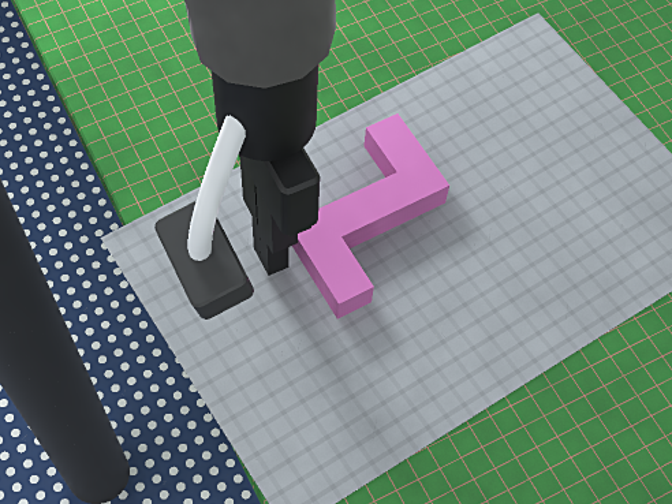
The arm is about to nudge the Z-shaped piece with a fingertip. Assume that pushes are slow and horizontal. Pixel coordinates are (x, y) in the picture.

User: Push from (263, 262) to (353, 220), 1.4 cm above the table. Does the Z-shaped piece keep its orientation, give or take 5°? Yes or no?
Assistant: Yes
